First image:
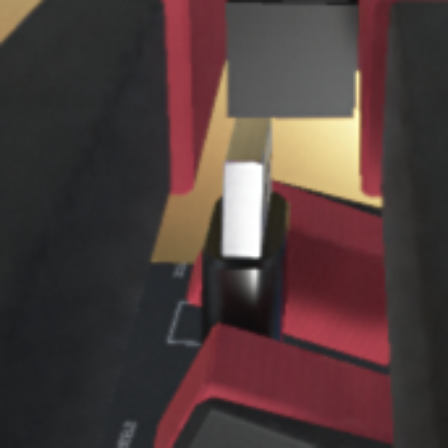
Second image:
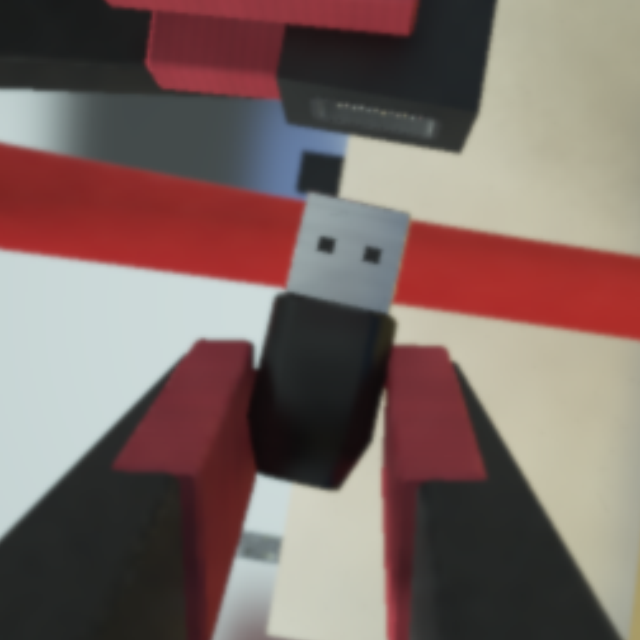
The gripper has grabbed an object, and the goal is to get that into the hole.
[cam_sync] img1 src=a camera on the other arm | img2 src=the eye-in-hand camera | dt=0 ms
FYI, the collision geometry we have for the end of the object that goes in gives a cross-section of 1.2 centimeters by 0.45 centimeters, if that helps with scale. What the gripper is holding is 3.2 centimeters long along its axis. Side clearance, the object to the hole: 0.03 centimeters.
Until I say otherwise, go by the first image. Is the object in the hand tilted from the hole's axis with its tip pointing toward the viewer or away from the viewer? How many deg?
away, 2.6°
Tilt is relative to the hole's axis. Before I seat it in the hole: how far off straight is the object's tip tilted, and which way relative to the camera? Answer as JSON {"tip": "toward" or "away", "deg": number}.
{"tip": "away", "deg": 2.6}
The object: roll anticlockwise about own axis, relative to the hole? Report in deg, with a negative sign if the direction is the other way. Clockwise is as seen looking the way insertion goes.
0.4
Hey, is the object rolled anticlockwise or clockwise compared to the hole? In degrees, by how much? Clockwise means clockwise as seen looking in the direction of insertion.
anticlockwise, 0.4°
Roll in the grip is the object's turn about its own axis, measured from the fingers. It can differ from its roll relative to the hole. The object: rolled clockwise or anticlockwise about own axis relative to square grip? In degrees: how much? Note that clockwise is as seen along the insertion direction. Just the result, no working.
anticlockwise, 0.1°
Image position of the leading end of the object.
(249, 132)
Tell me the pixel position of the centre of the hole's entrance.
(296, 67)
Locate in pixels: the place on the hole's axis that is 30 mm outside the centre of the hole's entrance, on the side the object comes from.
(292, 284)
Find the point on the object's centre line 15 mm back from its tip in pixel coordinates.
(247, 245)
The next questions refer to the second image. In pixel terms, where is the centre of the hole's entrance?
(375, 119)
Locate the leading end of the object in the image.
(360, 206)
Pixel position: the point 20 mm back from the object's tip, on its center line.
(322, 374)
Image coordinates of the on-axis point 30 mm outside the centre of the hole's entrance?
(327, 388)
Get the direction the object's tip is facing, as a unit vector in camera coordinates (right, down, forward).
[0.22, -0.97, 0.10]
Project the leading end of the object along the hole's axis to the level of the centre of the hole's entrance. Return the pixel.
(372, 135)
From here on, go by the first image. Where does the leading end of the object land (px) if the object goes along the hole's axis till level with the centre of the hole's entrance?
(250, 67)
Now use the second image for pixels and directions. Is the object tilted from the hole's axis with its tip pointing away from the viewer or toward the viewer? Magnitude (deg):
toward, 0.9°
